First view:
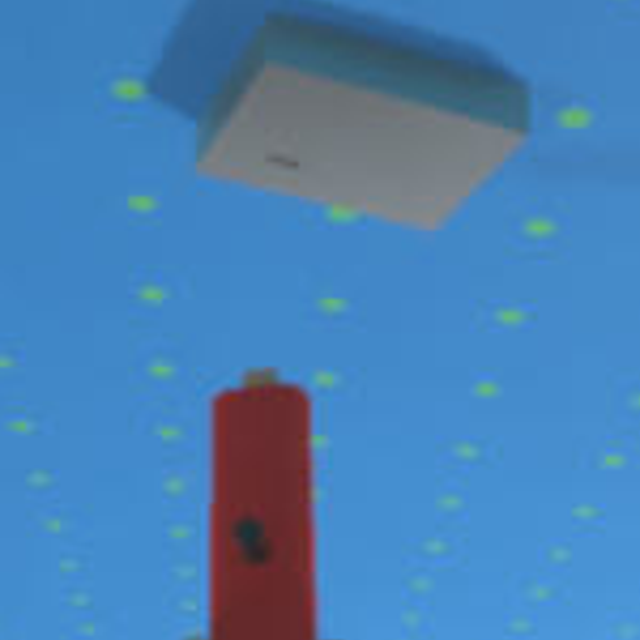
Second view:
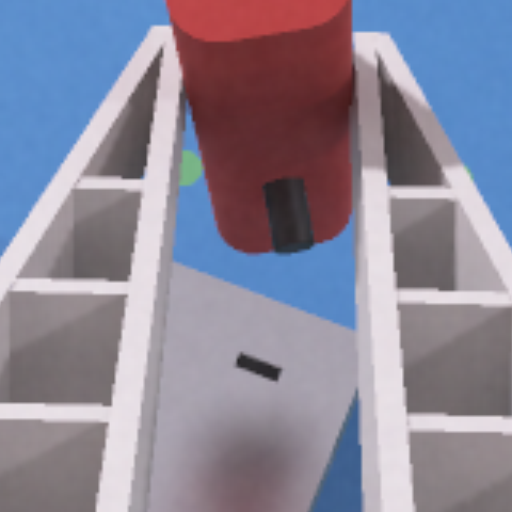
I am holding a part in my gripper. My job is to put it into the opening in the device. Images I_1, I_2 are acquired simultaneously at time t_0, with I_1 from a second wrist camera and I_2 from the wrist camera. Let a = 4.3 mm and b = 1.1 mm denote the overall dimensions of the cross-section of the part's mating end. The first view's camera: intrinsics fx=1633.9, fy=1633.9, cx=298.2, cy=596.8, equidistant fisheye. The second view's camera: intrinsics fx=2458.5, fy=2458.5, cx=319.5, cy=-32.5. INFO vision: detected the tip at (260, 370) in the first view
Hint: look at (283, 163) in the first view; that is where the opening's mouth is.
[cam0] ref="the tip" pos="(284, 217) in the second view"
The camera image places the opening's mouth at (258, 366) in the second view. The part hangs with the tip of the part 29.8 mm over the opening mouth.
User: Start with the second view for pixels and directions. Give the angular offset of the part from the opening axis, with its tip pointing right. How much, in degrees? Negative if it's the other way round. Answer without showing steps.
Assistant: 3
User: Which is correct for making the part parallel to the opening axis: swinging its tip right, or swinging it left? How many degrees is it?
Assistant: Left, 3°
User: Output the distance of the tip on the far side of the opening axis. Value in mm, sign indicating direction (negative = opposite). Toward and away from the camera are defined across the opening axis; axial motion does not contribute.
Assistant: 3.7
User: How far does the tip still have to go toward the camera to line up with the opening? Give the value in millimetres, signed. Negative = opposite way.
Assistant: 3.7
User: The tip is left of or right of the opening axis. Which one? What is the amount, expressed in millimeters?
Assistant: Right, 1.0 mm
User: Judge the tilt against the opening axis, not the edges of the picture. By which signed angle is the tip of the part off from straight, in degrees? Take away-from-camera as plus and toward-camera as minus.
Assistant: +11°
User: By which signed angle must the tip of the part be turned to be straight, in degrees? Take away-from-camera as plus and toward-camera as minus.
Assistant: -11°
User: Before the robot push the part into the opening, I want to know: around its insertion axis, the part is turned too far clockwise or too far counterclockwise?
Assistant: Too far counterclockwise
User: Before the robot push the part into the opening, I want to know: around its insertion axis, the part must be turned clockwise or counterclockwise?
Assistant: Clockwise
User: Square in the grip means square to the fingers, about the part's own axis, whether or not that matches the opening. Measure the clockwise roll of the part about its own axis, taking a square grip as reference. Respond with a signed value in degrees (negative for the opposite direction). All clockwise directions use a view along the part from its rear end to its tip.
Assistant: -11
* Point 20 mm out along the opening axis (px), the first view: (274, 292)
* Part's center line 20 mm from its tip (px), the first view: (262, 502)
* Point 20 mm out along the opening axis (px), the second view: (265, 292)
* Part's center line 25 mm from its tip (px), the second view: (276, 148)
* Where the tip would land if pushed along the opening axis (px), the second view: (271, 334)
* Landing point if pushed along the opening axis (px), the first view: (273, 176)
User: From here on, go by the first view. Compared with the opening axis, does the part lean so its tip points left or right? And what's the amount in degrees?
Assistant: Left, 4°
